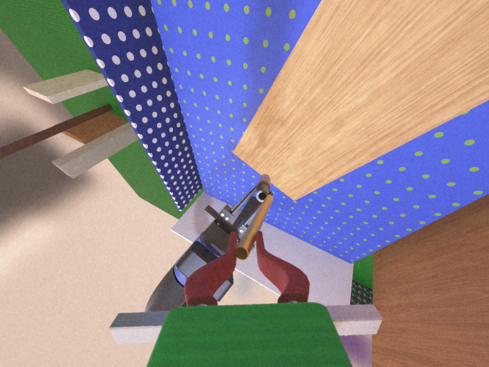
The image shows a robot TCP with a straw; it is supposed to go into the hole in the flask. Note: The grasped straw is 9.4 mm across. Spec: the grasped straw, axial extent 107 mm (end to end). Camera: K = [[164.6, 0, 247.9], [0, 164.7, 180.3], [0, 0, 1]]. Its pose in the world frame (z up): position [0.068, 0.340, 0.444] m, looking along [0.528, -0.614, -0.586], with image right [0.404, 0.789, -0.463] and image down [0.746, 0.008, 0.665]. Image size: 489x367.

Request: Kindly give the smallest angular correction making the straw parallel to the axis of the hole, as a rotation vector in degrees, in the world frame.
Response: [-8, 1, -5]

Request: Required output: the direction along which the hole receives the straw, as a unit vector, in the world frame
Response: [0.40, -0.50, -0.77]

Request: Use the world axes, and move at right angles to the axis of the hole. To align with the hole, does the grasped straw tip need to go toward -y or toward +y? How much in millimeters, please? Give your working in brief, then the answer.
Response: Move to the right ≈ -9.0 mm, along [0.40, 0.85, -0.34]
Move further from the camera ≈ 0.3 mm, along [0.83, -0.17, 0.54]
y: -9.0 × 0.85 + 0.3 × -0.17 = -7.7 mm
=> 7.7 mm -y

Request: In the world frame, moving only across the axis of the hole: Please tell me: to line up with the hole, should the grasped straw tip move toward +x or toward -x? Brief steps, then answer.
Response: Move to the right ≈ -9.0 mm, along [0.40, 0.85, -0.34]
Move further from the camera ≈ 0.3 mm, along [0.83, -0.17, 0.54]
x: -9.0 × 0.4 + 0.3 × 0.83 = -3.4 mm
=> -x

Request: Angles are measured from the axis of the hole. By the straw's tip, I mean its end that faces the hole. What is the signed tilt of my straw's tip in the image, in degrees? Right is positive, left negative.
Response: 9°

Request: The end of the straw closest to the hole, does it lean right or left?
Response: It leans right.
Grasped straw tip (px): (269, 198)
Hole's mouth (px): (262, 196)
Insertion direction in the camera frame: [0.13, -0.22, 0.97]
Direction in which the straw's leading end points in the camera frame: [0.28, -0.21, 0.94]

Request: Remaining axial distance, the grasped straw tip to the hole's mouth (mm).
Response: Can't tell exactly from this far: probably 0 to 18 mm. A closer look would help.
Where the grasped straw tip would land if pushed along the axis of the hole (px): (269, 196)
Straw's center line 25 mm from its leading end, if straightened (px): (269, 206)
